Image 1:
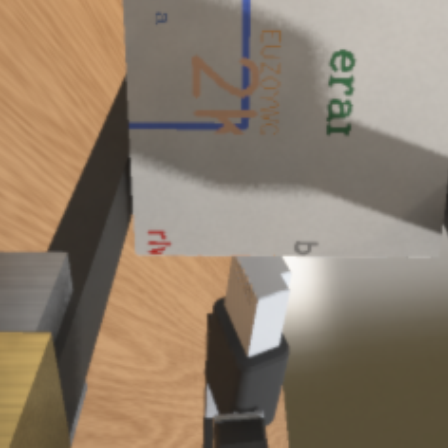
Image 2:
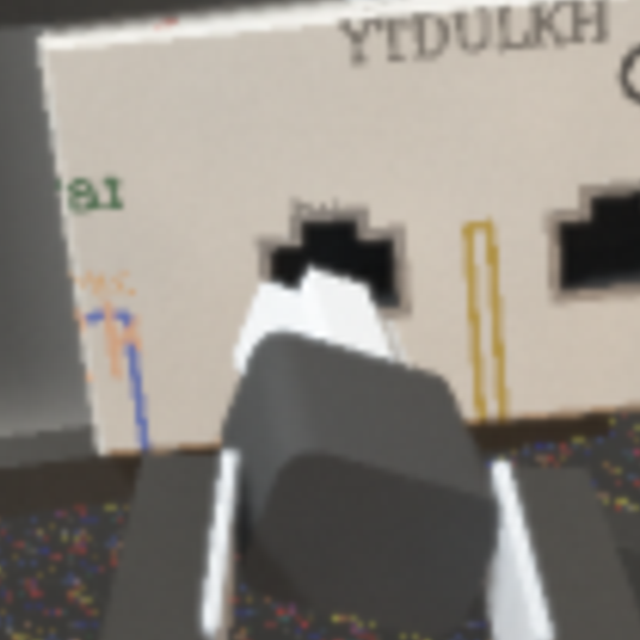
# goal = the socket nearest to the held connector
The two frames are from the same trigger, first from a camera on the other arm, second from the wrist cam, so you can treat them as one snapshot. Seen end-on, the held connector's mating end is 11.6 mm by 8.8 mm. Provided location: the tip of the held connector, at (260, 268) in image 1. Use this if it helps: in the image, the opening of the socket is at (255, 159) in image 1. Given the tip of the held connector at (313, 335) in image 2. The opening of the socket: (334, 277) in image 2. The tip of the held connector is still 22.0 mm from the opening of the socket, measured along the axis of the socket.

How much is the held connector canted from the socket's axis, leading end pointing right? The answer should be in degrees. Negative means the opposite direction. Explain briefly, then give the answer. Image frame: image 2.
Leading end at (313, 335)
30 mm back along its center line: (363, 511)
If it were straight, that would be at (311, 469)
The difference has a component of 51.7 px right
At about 14.87 px/mm, that's 51.7 / 14.87 = 3.5 mm
Its rear end leans asin(3.5 / 30) = 7° that way, so its leading end points left
Answer: -7

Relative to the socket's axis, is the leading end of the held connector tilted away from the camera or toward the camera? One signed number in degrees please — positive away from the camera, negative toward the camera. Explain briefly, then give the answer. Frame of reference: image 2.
If it were straight, the held connector would be seen about 17° from end-on
It's seen about 24° from end-on
Its rear end leans 24 - 17 = 7° away from the camera, so its leading end points toward the camera
Answer: -7

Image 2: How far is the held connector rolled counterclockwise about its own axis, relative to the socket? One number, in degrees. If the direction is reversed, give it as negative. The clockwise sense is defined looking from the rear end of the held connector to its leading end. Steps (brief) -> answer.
Across its leading end, its midline runs from (248, 315) to (377, 354)
Matched to the socket, that would run from (244, 344) to (382, 326)
So it's rolled about 26° clockwise
Answer: -26

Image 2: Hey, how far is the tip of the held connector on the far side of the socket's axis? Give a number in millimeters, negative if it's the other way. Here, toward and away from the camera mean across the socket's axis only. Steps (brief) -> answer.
Image 2: leading end at (313, 335), socket at (334, 277)
Image 1: leading end at (260, 268), socket at (255, 159)
Let g be the gap along the axis, d the offset away from image 2's camera, and s the offset to the right in image 2
s ≈ -1.9 mm
In image 2 it looks 4.7 mm out along the axis: 0.27 g + 0.96 d + 0.02 s = 4.7
In image 1 it looks 19.6 mm out along the axis: 0.85 g + 0.05 d - 0.52 s = 19.6
Solving: g = 22.0 mm, d = -1.2 mm
Answer: -1.2
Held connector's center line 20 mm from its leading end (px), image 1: (247, 342)
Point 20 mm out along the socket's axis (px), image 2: (336, 340)
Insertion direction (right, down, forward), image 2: [-0.01, -0.32, 0.95]
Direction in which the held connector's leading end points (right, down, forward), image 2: [-0.13, -0.41, 0.90]
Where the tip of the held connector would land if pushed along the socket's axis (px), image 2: (314, 266)
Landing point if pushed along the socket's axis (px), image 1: (262, 165)

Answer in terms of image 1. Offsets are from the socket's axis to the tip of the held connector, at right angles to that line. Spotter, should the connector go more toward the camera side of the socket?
No
